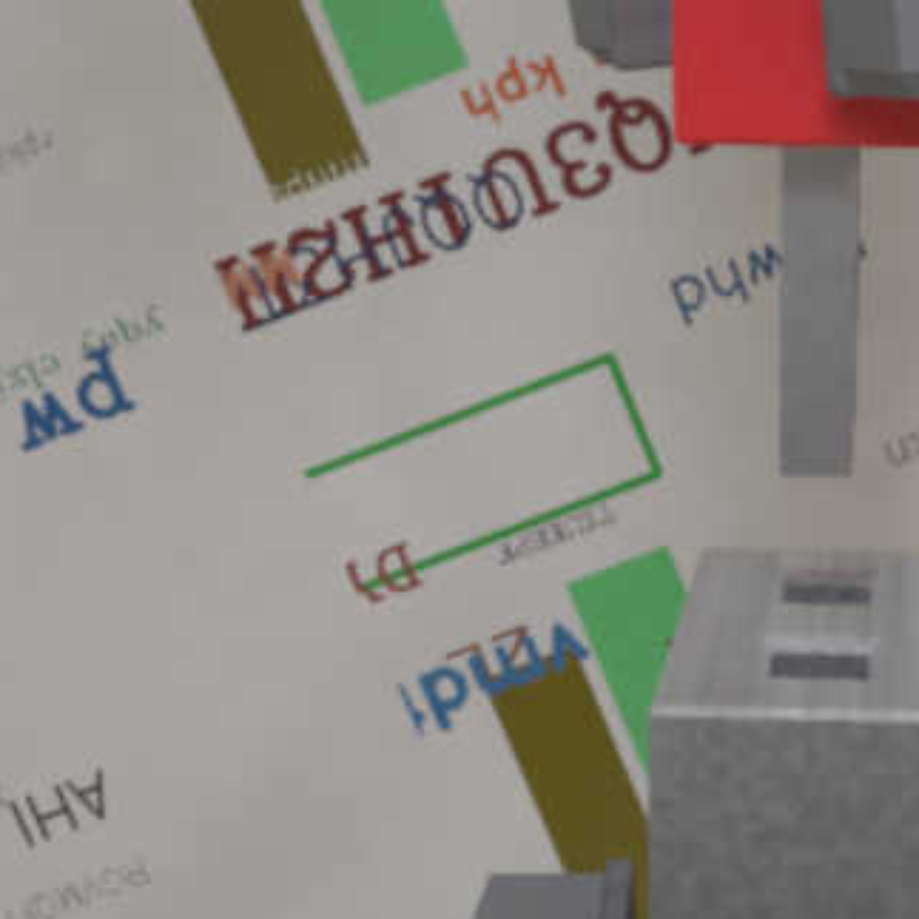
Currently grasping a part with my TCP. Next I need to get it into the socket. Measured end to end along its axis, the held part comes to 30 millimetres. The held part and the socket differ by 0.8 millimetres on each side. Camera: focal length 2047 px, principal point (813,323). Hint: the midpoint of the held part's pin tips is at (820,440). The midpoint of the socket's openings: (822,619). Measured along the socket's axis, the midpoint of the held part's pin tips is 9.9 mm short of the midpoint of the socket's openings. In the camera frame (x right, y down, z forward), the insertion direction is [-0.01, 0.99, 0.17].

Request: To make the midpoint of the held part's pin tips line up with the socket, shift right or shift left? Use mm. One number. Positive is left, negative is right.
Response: -0.2
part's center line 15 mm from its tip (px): (823,159)
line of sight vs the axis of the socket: 71.9°
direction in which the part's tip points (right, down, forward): [-0.01, 0.99, 0.17]
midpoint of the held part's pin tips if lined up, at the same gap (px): (824,440)
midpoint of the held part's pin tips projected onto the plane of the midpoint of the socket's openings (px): (818,619)
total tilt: 0.1°
